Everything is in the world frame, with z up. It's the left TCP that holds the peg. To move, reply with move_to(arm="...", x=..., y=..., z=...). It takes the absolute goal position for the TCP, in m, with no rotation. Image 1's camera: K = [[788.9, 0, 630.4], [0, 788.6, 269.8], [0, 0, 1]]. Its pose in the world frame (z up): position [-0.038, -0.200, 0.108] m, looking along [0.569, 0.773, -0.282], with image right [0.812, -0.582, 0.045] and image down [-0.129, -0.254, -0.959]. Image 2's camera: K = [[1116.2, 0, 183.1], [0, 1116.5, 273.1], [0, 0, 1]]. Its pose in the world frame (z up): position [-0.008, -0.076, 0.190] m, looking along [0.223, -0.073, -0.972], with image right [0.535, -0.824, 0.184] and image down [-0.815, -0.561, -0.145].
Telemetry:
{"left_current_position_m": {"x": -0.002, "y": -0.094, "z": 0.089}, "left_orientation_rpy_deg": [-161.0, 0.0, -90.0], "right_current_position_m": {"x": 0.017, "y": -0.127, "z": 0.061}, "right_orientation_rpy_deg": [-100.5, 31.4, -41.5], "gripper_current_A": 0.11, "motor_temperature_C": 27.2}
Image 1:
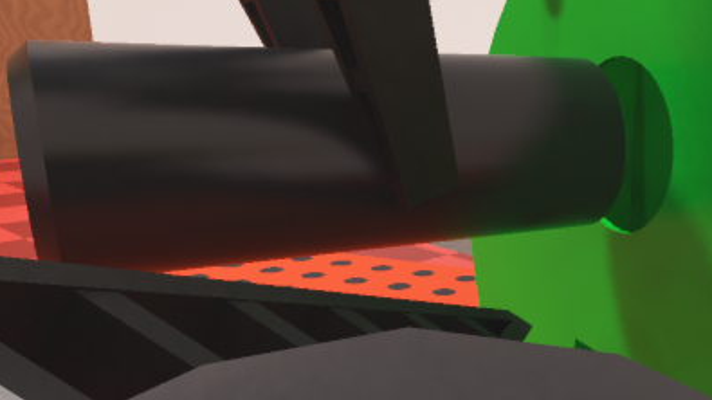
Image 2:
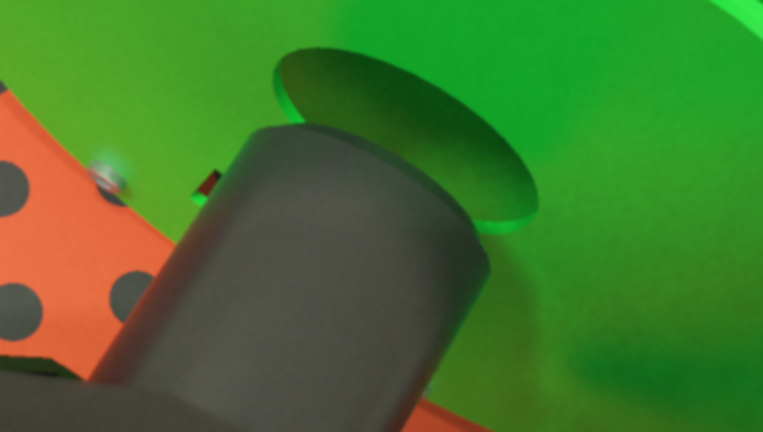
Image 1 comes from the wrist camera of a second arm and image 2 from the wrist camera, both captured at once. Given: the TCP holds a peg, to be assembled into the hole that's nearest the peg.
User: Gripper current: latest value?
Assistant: 0.11 A

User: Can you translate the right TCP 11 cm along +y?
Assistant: move_to(arm="right", x=0.017, y=-0.017, z=0.061)

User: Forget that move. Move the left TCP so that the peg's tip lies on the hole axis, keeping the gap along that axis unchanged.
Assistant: move_to(arm="left", x=-0.002, y=-0.094, z=0.088)
